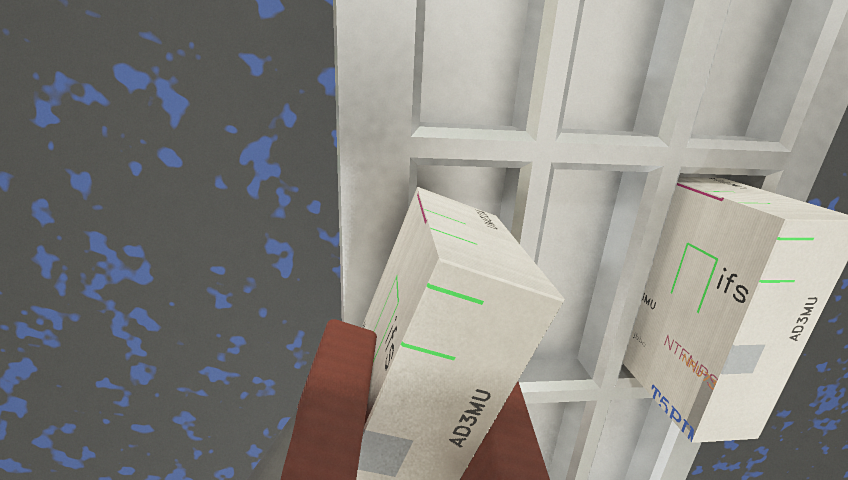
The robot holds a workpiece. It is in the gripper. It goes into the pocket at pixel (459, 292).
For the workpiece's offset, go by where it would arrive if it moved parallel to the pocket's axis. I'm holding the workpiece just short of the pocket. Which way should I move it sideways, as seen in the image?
Right.

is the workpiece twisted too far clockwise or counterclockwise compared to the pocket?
clockwise
